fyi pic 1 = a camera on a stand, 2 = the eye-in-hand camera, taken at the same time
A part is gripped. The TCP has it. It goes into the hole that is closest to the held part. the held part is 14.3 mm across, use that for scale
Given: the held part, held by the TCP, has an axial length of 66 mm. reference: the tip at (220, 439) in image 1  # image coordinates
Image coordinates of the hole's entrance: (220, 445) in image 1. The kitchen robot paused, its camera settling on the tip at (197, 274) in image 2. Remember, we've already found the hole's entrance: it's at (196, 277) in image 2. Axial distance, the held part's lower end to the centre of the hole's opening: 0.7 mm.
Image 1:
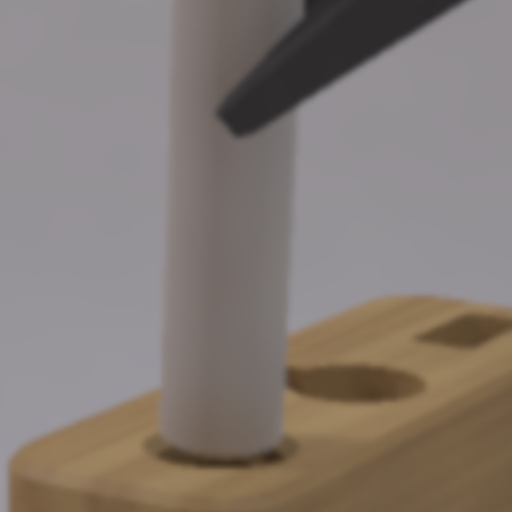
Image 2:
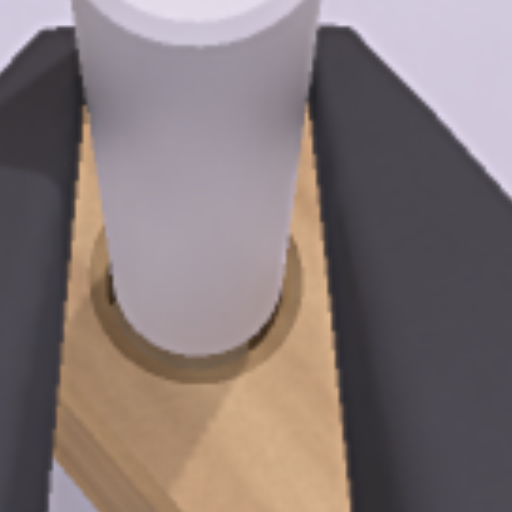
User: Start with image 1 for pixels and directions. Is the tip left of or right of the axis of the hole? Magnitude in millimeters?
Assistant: 0.0 mm
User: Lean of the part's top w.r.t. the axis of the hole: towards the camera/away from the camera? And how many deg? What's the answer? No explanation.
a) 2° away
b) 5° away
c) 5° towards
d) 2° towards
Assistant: c
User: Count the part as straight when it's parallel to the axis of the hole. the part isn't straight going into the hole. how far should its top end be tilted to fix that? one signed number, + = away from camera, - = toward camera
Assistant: +5°
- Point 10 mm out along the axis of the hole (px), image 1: (221, 363)
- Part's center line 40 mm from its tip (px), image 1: (234, 105)
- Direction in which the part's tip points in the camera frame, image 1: [-0.07, 0.92, 0.39]
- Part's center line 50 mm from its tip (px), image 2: (196, 37)
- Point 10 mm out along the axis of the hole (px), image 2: (208, 241)
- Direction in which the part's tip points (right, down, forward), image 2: [-0.02, 0.43, 0.90]
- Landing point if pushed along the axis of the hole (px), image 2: (197, 277)
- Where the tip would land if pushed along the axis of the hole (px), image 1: (220, 445)
